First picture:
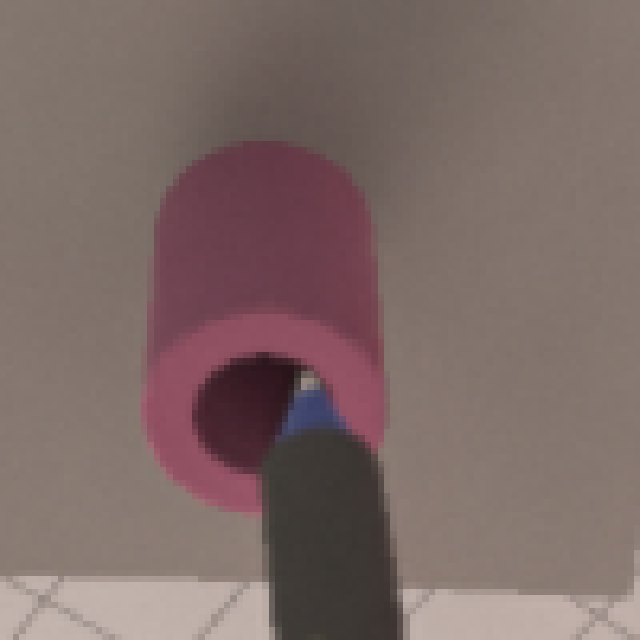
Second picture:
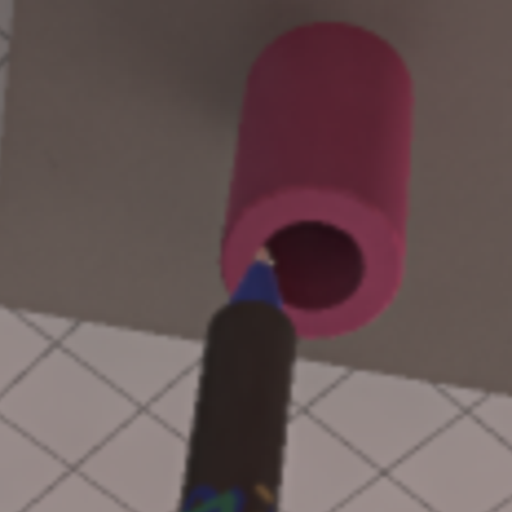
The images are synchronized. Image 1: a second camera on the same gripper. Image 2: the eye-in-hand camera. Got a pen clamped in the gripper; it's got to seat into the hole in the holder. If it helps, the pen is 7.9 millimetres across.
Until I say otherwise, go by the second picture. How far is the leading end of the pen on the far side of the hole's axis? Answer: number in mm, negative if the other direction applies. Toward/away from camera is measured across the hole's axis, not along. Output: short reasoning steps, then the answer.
The second picture: leading end at (263, 251), hole at (311, 266)
The first picture: leading end at (309, 378), hole at (264, 415)
Let g be the gap along the axis, d the offset away from the second picture's camera, and s the offset to the right in the second picture
s ≈ -4.5 mm
In the second picture it looks -0.9 mm out along the axis: 0.58 g + 0.81 d + 0.02 s = -0.9
In the first picture it looks 3.0 mm across the axis (right is positive): -1.0 d + 0.04 s = 3.0
Solving: g = 3.0 mm, d = -3.2 mm
Answer: -3.2

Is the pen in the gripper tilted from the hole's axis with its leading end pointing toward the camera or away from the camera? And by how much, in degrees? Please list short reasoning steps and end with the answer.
If it were straight, the pen would be seen about 35° from end-on
It's seen about 33° from end-on
Its rear end leans 35 - 33 = 2° toward the camera, so its leading end points away from the camera
Answer: 2 degrees away

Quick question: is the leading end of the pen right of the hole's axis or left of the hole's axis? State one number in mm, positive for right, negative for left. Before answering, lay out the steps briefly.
Leading end at (263, 251), hole at (311, 266)
Gap along the axis ≈ 3.0 mm
Pushed straight in, it lands at (265, 232)
Its miss has a component of 49.1 px left
Scale that way ≈ 10.85 px/mm
Offset = 49.1 / 10.85 = 4.5 mm
Answer: -4.5
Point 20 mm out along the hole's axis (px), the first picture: (265, 569)
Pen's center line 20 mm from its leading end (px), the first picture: (327, 532)
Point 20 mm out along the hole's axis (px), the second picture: (296, 403)
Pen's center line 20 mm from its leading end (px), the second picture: (245, 383)
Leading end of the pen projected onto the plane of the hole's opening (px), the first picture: (308, 357)
